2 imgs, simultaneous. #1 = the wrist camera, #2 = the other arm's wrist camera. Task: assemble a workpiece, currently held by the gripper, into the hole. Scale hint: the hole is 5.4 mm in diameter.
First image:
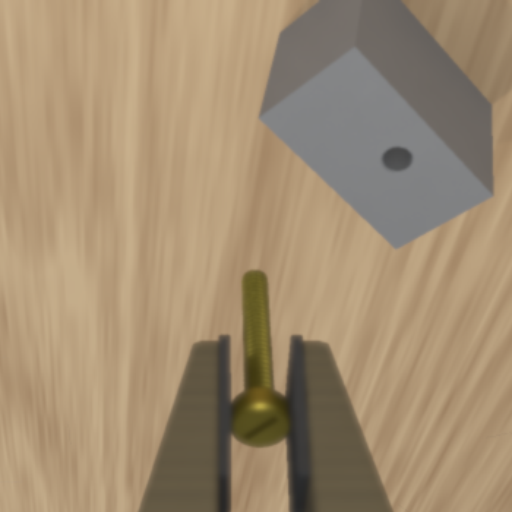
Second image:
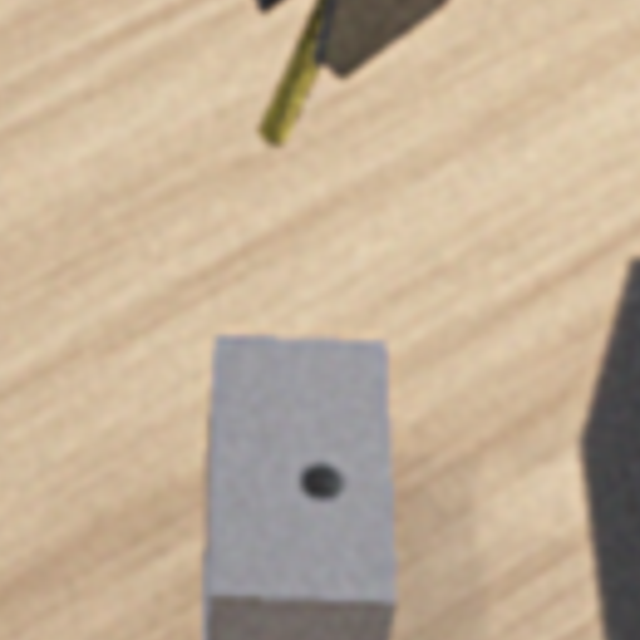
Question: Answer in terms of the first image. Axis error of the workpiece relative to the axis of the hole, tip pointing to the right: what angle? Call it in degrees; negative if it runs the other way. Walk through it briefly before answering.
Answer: Tip at [254, 279]
30 mm back along its center line: [260, 421]
If it were straight, that would be at [219, 443]
The difference has a component of 38.7 px to the right
At about 7.88 px/mm, that's 38.7 / 7.88 = 4.9 mm
Its tail end leans asin(4.9 / 30) = 9° that way, so its tip points to the left
Answer: -9

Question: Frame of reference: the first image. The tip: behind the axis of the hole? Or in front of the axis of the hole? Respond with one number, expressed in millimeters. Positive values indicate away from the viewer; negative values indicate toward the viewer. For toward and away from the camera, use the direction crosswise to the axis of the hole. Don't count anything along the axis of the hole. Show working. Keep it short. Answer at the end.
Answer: The first image: tip at [254, 279], hole at [397, 160]
The second image: tip at [272, 134], hole at [322, 481]
Let g be the gap along the axis, d the offset away from the first image's camera, and s the offset to the right in the first image
s ≈ -20.2 mm
In the first image it looks 18.4 mm out along the axis: 0.61 g + 0.79 d + 0.07 s = 18.4
In the second image it looks 38.9 mm out along the axis: 0.57 g - 0.63 d - 0.53 s = 38.9
Solving: g = 41.6 mm, d = -7.1 mm
Answer: -7.1

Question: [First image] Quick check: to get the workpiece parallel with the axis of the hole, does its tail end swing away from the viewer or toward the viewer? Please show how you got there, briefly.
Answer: If it were straight, the workpiece would be seen about 46° from end-on
It's seen about 36° from end-on
Its tail end leans 46 - 36 = 10° toward the viewer, so its tip points away from the viewer
Answer: away

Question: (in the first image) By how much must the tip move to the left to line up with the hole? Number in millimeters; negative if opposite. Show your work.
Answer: Tip at [254, 279], hole at [397, 160]
Gap along the axis ≈ 41.6 mm
Pushed straight in, it lands at [289, 114]
Its miss has a component of 113.2 px to the left
Scale that way ≈ 5.61 px/mm
Offset = 113.2 / 5.61 = 20.2 mm
Answer: -20.2
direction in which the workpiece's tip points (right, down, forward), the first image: [0.00, -0.65, 0.76]
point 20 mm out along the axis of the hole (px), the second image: [335, 384]
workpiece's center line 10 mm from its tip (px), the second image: [298, 77]
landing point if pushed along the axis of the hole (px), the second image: [252, 353]

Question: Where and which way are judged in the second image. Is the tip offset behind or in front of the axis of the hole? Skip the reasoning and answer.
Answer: behind

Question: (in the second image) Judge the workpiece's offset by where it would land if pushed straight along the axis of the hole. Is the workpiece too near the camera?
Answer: No
